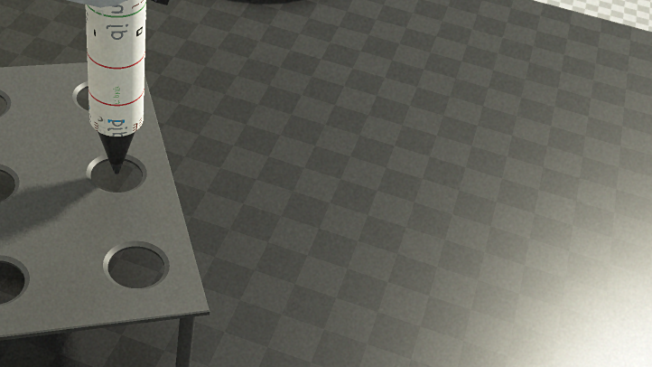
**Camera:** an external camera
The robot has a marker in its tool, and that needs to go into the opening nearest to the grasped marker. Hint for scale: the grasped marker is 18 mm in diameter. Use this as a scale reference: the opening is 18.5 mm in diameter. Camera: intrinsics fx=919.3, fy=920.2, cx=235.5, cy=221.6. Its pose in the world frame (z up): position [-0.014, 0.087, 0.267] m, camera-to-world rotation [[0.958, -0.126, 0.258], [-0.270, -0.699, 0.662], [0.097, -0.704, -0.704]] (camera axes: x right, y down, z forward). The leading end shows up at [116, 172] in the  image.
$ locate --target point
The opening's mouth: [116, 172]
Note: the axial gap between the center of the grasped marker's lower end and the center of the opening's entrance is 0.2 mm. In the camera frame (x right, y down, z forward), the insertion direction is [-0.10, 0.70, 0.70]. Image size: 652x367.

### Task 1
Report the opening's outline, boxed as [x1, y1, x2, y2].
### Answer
[90, 155, 142, 190]
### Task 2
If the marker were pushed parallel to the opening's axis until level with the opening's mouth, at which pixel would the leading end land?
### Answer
[116, 172]
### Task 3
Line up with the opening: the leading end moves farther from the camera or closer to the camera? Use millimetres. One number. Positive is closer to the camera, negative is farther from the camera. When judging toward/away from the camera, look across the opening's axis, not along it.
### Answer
0.0
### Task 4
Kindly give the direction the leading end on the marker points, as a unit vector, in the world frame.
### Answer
[0.02, 0.05, -1.00]
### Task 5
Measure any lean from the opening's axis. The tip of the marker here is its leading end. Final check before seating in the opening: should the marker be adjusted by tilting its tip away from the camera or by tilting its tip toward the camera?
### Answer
It should be adjusted by tilting its tip 3° toward the camera.
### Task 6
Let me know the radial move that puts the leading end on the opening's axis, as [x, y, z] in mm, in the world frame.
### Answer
[0.0, 0.0, 0.0]
